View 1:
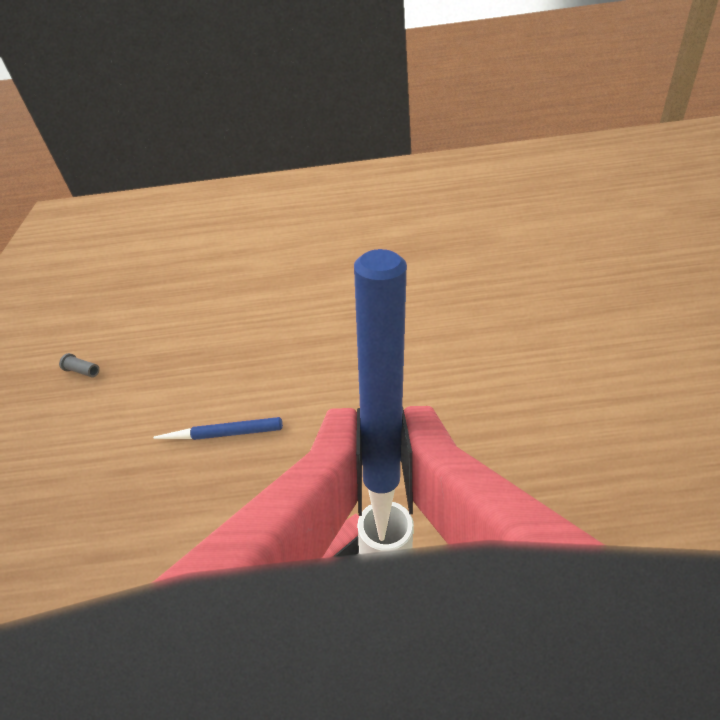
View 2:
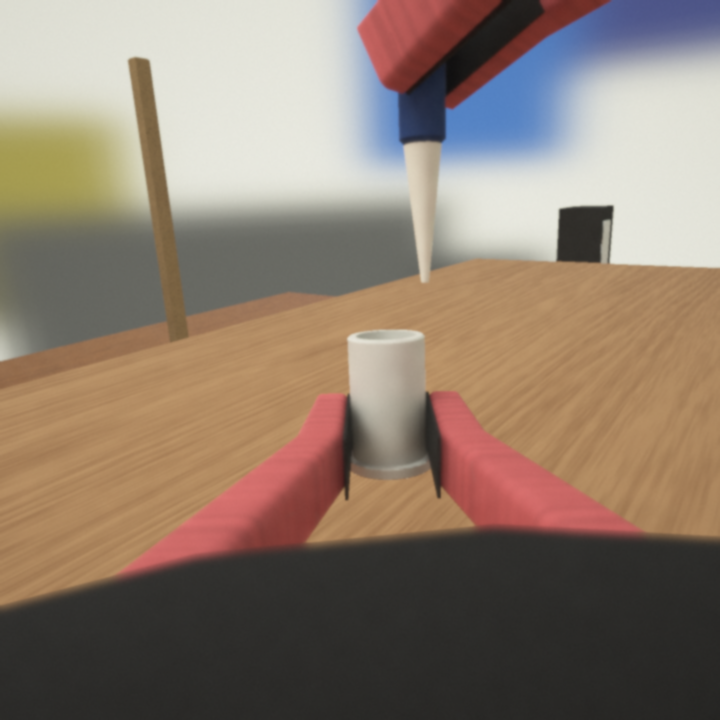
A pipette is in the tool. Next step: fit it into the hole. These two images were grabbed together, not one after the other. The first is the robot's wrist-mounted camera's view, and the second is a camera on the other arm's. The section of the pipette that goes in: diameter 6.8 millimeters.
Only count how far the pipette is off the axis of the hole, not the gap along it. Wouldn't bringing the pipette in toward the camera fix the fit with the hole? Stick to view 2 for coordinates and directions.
No
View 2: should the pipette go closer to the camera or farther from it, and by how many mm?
farther from the camera, 7.6 mm
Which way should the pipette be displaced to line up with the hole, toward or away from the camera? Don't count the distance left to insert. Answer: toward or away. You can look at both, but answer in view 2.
away
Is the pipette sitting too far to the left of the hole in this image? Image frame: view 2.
No
